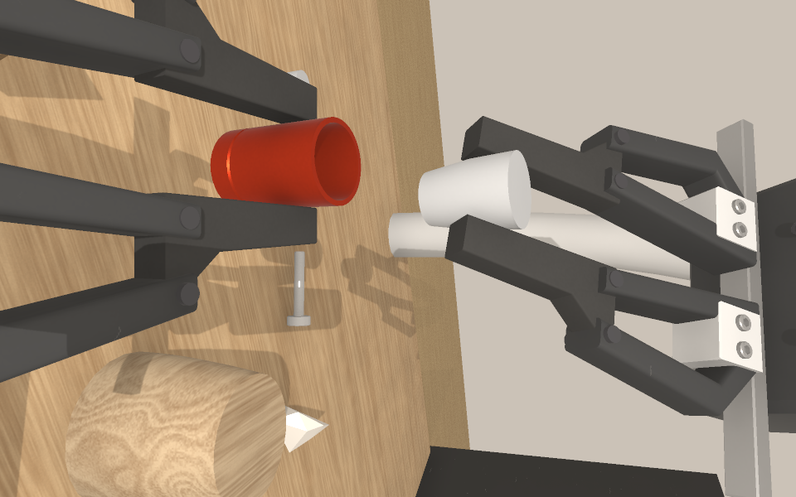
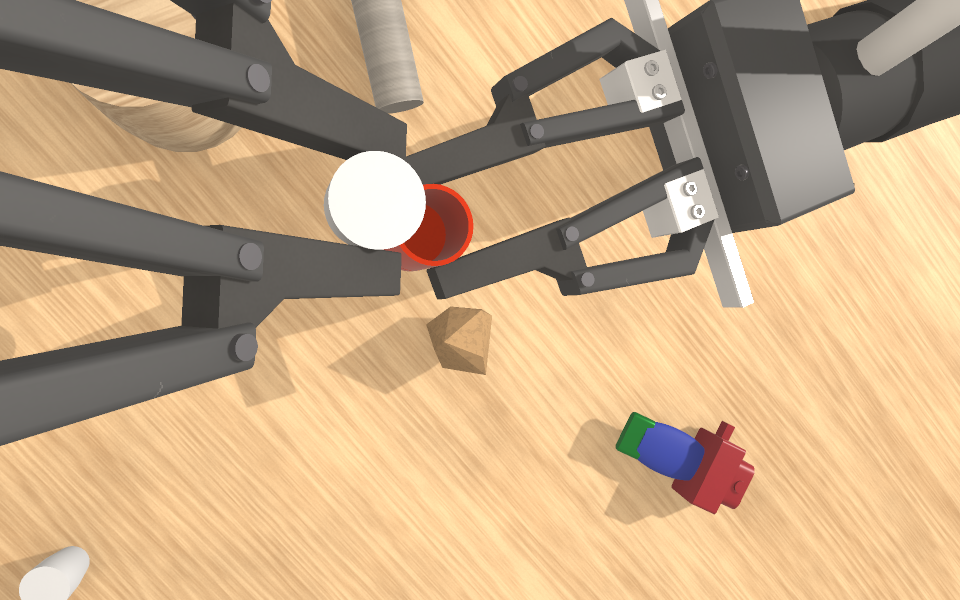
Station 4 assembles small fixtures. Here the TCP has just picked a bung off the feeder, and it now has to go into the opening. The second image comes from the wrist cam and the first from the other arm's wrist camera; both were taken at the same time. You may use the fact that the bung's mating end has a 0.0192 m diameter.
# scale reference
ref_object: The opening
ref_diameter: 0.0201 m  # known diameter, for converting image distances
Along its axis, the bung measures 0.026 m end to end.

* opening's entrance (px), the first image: (337, 161)
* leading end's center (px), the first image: (430, 199)
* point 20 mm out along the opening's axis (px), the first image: (406, 155)
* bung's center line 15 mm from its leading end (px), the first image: (481, 193)
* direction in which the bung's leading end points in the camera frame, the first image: [-0.87, 0.05, 0.49]
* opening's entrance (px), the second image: (434, 224)
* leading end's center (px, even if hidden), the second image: (357, 211)
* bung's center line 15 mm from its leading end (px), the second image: (368, 205)
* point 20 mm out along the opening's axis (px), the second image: (453, 215)
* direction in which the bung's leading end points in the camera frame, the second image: [-0.34, -0.03, 0.94]
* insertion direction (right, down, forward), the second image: [-0.30, 0.01, 0.95]
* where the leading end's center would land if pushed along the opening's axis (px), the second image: (349, 220)
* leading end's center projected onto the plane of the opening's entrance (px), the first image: (379, 201)

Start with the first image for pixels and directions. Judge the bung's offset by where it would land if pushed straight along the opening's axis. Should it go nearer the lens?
Yes

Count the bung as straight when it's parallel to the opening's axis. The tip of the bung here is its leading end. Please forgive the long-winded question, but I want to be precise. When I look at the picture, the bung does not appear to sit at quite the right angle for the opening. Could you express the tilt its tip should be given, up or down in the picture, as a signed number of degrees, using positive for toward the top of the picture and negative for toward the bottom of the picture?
+3°

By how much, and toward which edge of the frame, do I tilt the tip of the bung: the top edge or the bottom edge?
3° toward the top edge

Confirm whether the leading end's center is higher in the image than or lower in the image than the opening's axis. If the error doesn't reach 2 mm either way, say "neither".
lower

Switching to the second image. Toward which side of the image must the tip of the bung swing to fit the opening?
Right

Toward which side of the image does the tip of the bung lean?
Left
